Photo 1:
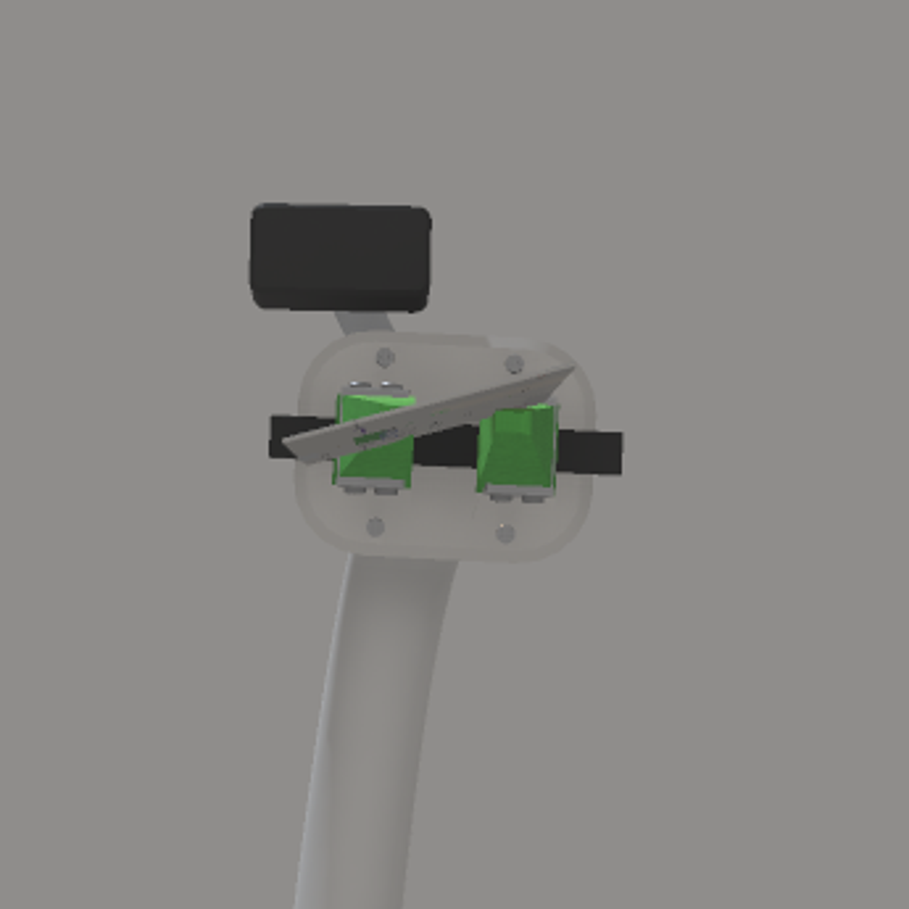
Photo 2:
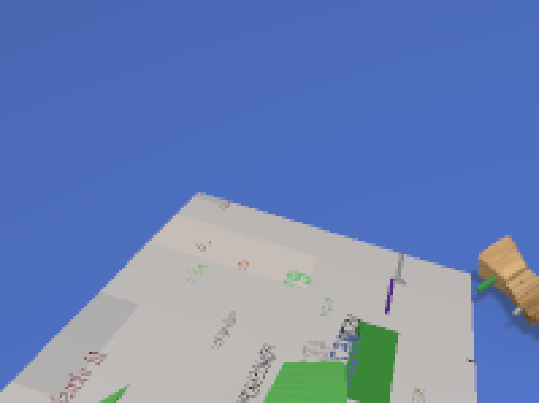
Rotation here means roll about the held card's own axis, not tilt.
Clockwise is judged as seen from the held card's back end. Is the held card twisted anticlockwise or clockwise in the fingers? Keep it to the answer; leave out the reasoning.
clockwise
